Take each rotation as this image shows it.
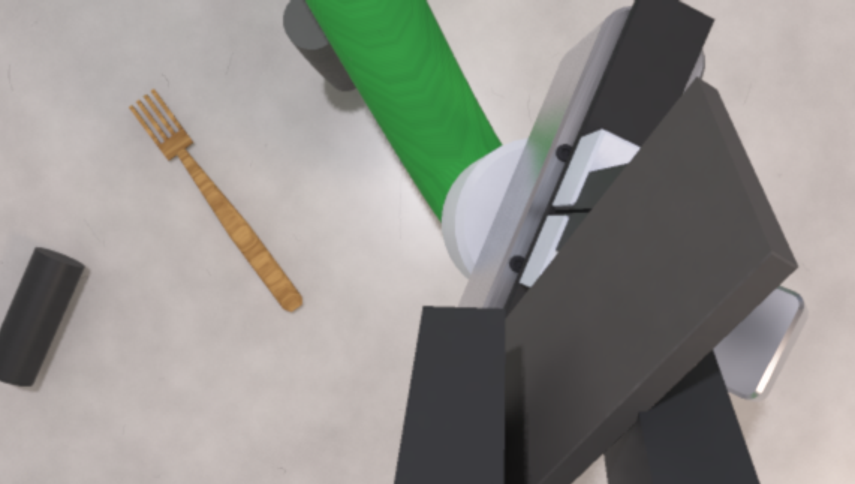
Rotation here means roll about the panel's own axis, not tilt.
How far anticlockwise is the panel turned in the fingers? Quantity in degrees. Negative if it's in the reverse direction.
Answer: -29.3
